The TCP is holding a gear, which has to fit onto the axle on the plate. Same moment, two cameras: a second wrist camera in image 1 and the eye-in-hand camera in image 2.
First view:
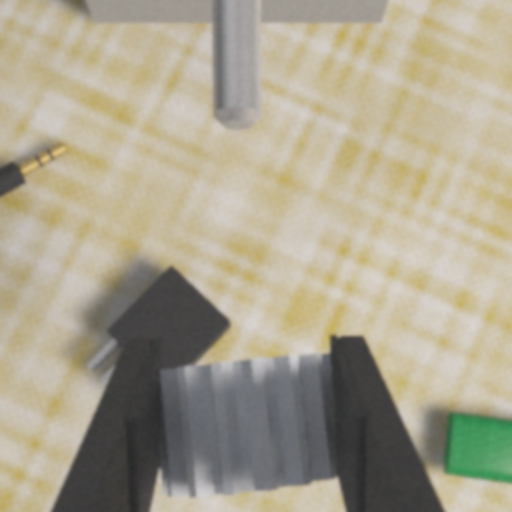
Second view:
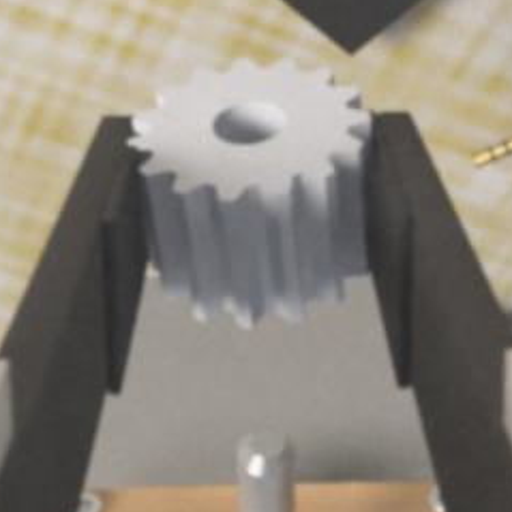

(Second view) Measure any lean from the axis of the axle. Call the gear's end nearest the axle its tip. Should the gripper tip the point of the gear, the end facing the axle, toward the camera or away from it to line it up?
Away from it

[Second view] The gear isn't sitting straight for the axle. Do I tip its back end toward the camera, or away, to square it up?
Toward

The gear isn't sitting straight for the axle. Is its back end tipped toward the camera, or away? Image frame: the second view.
Away

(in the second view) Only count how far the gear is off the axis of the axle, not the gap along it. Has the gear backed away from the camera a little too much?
No

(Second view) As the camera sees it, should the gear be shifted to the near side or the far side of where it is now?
the far side

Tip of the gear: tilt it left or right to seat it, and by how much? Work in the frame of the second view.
Left by 5°
